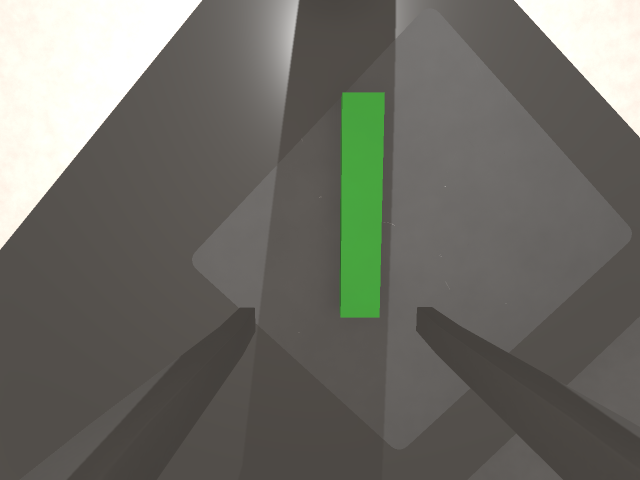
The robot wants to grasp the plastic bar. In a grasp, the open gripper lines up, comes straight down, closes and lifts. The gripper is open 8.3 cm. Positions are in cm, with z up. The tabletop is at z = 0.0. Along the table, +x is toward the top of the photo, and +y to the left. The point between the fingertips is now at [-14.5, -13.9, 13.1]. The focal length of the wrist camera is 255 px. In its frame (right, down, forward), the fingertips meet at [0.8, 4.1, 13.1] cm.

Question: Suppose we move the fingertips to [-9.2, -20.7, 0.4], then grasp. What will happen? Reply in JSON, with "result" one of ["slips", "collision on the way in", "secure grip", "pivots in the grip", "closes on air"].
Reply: {"result": "collision on the way in"}

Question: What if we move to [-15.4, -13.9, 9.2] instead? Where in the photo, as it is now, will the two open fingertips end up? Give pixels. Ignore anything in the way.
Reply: [269, 308] and [393, 308]

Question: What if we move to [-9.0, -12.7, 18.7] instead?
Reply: [158, 210] and [460, 210]
